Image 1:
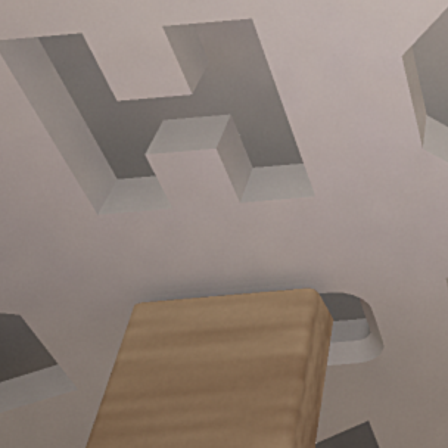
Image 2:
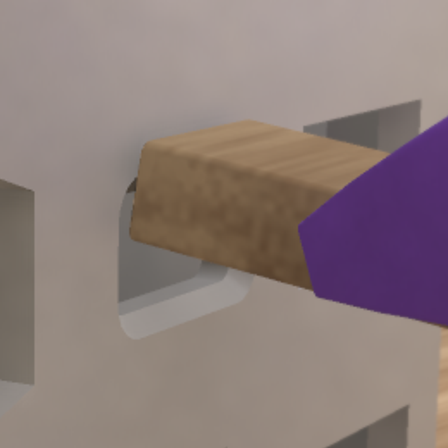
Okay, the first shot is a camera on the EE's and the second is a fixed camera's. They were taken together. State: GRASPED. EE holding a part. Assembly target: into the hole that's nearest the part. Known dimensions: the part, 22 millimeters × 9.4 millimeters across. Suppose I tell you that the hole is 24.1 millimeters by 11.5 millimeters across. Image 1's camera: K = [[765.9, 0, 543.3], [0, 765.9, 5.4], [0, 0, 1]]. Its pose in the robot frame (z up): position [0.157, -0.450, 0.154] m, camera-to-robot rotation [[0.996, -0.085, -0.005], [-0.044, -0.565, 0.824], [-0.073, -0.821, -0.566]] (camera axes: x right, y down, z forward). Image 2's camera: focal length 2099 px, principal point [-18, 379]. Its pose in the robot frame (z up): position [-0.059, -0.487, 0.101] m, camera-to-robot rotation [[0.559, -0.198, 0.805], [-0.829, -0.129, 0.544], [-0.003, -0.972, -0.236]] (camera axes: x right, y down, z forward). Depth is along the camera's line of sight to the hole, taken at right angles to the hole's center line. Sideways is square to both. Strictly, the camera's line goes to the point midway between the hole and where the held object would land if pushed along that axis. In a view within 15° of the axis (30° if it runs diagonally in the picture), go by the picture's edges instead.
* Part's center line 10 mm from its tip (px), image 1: [215, 398]
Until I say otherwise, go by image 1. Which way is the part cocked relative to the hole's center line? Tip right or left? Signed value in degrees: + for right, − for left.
-4
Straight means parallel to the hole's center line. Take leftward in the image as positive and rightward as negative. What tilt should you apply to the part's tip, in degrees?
-4°
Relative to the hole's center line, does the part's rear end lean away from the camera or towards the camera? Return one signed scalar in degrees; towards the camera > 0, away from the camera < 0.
-8
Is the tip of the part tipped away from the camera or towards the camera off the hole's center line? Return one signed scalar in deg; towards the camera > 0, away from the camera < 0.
8
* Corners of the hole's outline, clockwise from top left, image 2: [130, 198], [250, 168], [247, 280], [128, 321]
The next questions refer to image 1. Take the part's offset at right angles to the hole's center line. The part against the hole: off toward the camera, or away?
toward the camera
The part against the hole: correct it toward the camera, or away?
away
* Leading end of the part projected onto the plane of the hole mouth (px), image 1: [238, 306]
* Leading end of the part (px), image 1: [236, 312]
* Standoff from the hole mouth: 0.9 mm
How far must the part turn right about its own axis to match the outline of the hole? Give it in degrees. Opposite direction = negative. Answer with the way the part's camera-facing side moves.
0
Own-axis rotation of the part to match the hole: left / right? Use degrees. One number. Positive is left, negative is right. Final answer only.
0
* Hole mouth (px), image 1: [268, 335]
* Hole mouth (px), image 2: [191, 241]
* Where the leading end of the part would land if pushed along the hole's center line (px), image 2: [183, 176]
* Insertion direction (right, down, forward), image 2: [-0.83, -0.13, 0.54]
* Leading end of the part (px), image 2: [191, 177]
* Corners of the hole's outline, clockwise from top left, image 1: [159, 317], [352, 300], [371, 353], [190, 368]
